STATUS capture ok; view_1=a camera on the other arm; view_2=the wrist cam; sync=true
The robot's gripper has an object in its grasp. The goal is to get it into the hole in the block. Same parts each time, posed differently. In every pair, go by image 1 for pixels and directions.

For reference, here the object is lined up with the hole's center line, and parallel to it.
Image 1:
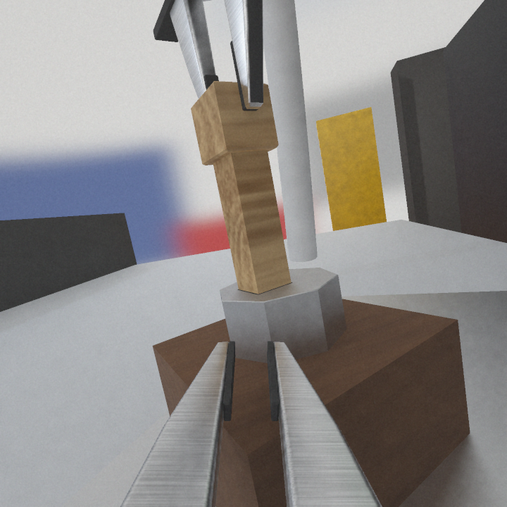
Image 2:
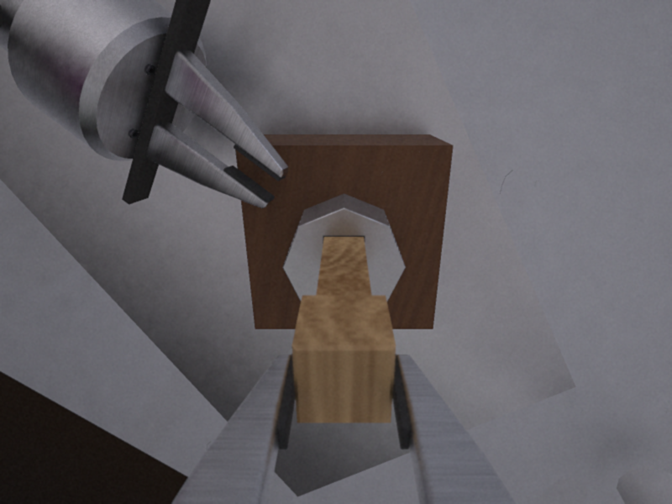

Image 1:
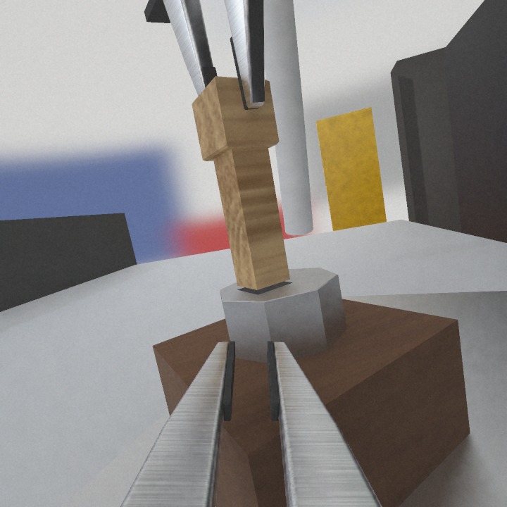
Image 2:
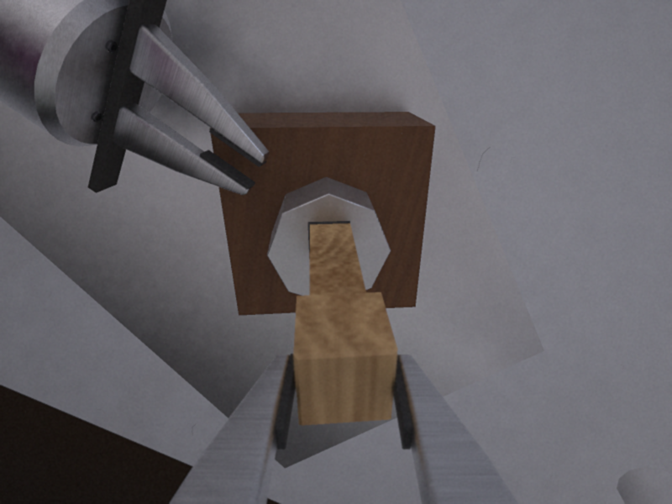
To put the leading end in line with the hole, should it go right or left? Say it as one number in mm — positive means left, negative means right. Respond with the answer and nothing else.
-0.2

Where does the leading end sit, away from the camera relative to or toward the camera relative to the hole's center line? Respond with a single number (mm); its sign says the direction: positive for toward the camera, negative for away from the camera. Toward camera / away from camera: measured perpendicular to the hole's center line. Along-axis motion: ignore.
-0.4

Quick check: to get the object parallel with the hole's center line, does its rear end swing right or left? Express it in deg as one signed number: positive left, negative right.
0.7

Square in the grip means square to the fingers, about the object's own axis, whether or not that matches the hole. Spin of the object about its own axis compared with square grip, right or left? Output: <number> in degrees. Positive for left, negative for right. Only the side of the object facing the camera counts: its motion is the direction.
0.2

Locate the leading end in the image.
(263, 282)

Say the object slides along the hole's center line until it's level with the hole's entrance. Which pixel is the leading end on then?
(263, 286)

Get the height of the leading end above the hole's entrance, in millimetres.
2.0 mm

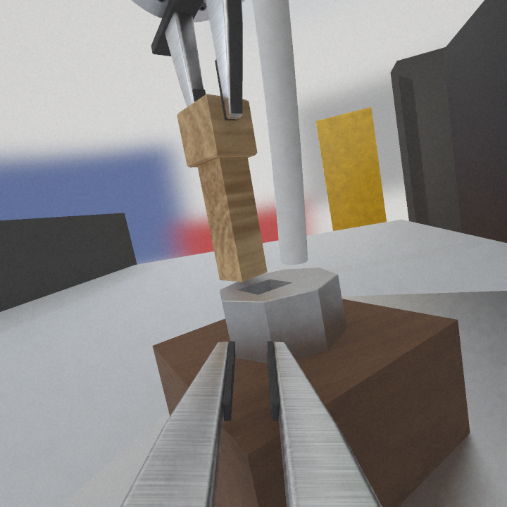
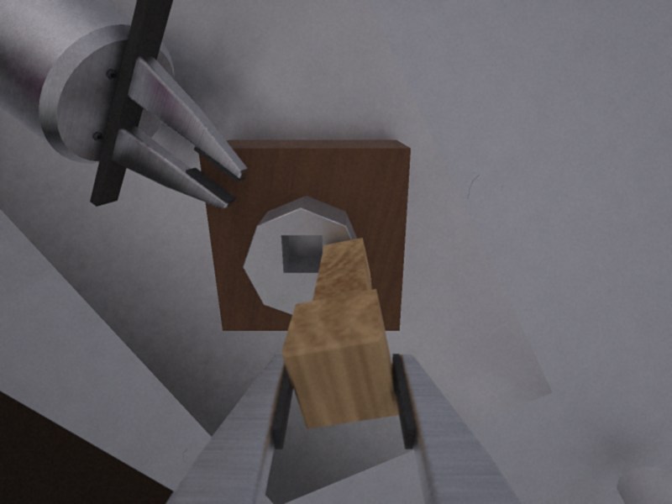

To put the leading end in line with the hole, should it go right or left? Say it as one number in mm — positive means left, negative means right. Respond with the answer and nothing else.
-10.0

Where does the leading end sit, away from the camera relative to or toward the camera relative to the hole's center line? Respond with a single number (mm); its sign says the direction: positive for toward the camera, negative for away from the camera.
-21.0

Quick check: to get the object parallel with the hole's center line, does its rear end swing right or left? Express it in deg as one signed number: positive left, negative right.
0.9

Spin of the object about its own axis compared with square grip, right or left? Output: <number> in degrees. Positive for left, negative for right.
-12.5

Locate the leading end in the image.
(243, 276)

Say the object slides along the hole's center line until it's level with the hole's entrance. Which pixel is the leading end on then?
(244, 281)

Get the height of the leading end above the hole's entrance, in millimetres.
3.1 mm

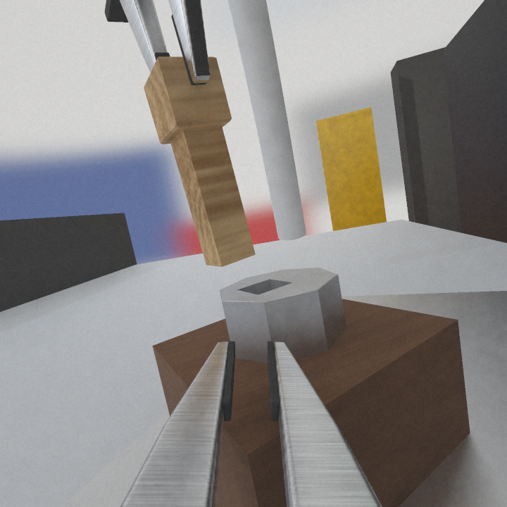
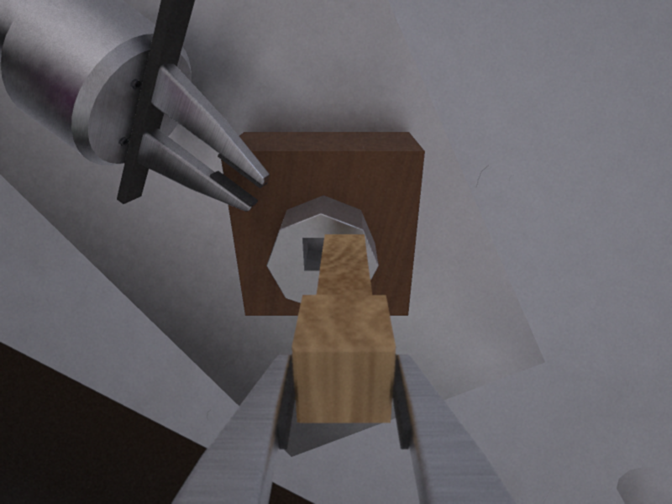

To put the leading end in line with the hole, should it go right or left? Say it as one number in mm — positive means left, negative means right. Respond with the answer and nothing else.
-14.5

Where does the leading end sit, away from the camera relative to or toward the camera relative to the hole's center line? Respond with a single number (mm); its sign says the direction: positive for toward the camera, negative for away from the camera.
-6.4

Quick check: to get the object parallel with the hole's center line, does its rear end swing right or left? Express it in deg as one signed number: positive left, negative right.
-3.7

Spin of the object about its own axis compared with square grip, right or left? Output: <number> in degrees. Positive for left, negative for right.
0.0

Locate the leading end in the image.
(230, 259)

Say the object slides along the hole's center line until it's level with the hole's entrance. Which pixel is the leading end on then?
(236, 289)

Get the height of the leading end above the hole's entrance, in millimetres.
15.8 mm

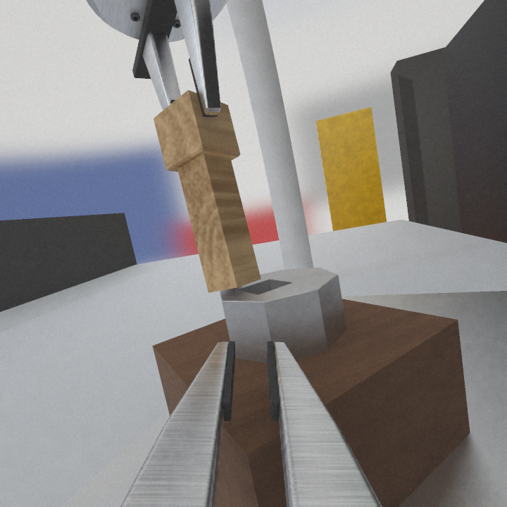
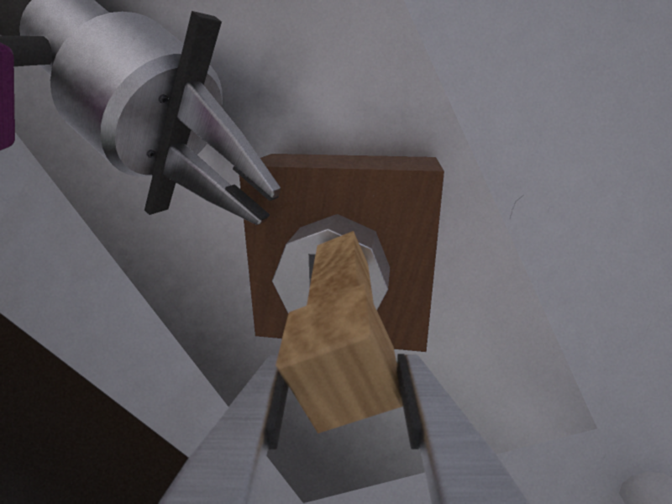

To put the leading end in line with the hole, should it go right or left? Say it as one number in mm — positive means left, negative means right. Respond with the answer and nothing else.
-14.6

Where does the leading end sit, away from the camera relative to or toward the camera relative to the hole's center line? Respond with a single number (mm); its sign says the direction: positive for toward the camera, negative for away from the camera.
-1.5

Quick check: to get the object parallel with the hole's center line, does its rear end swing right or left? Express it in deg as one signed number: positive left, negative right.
-2.9

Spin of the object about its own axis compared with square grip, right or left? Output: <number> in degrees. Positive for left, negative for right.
-23.1

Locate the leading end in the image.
(235, 285)

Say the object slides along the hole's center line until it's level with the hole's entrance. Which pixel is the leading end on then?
(236, 291)

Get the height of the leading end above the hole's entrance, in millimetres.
2.8 mm
